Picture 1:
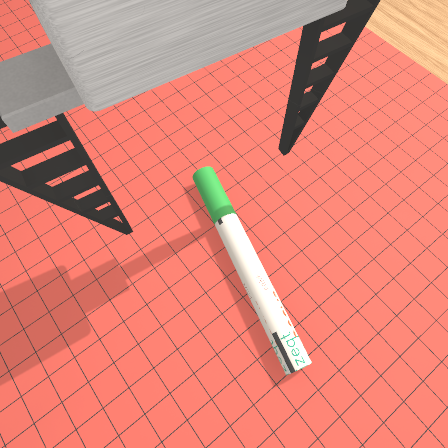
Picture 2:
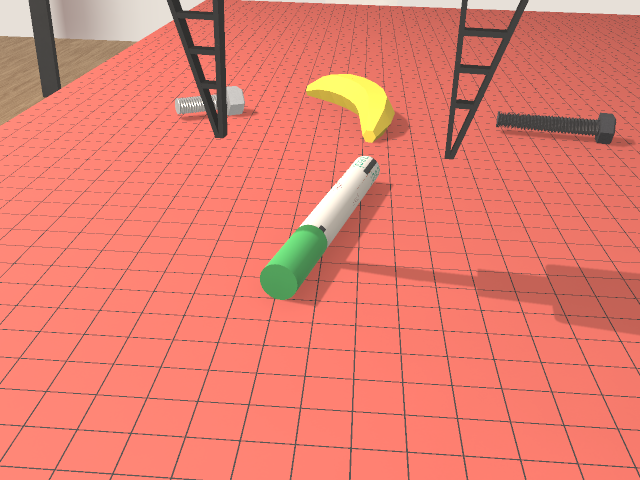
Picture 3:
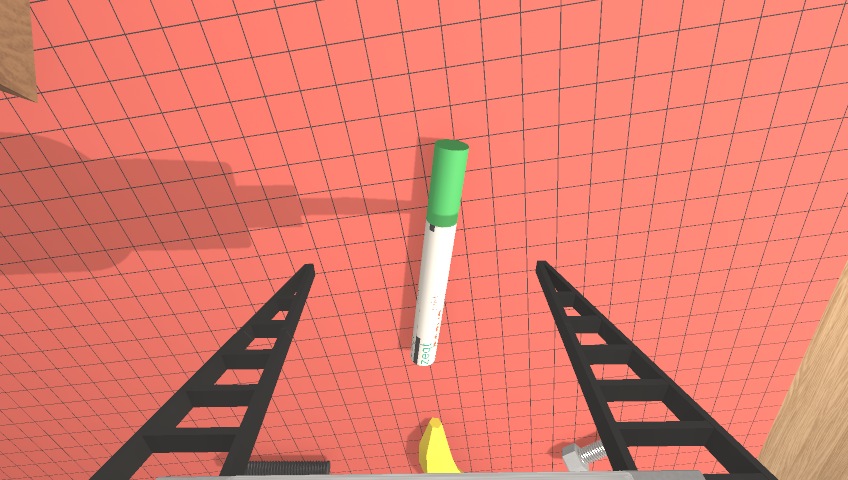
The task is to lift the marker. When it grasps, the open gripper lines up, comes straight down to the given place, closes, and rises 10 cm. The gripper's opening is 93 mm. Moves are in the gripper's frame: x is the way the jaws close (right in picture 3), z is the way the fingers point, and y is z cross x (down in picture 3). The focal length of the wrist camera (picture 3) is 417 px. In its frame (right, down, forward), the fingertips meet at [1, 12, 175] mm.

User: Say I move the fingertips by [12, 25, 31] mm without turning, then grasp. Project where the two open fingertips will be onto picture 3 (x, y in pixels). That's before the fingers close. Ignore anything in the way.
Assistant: [358, 273] and [539, 270]

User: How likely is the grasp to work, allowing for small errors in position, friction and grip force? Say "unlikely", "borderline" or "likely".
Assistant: unlikely

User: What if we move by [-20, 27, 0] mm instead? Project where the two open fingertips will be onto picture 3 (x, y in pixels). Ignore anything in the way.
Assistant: [279, 318] and [484, 315]
